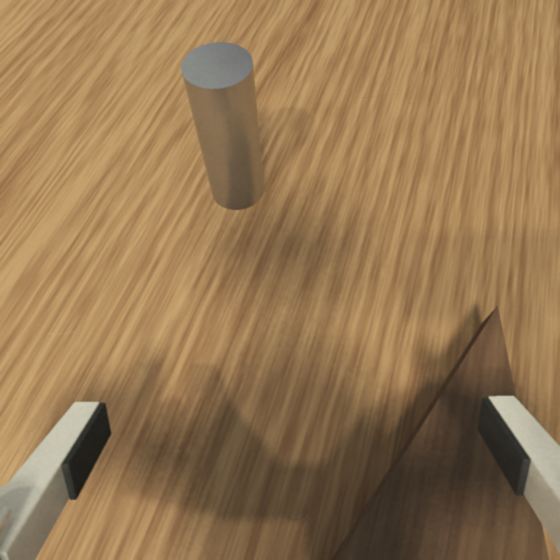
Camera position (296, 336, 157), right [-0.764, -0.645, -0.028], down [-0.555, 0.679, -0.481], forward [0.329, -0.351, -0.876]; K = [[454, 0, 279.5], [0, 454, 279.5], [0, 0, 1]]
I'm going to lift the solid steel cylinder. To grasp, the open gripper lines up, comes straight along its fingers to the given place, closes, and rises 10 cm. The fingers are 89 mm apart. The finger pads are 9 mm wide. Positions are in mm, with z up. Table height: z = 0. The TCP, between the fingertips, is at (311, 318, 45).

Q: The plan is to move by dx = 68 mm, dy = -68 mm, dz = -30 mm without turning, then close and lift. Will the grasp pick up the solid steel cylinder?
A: No

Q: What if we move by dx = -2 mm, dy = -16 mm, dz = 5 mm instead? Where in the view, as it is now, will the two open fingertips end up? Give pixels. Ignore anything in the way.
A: (157, 365) and (526, 359)

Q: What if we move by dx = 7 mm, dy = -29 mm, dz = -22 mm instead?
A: (193, 345) and (480, 341)

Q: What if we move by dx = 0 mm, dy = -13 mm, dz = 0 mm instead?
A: (148, 378) and (504, 372)

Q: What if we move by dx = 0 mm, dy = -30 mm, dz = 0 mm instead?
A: (196, 330) and (534, 324)

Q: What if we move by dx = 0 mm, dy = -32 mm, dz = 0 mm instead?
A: (202, 323) and (539, 317)
